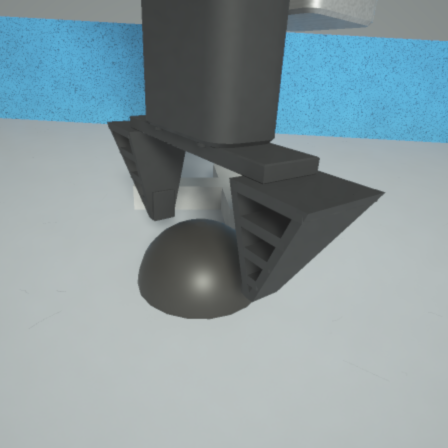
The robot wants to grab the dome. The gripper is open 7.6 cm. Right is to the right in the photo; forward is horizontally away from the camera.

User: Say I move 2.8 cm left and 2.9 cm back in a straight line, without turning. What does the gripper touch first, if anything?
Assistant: Nothing
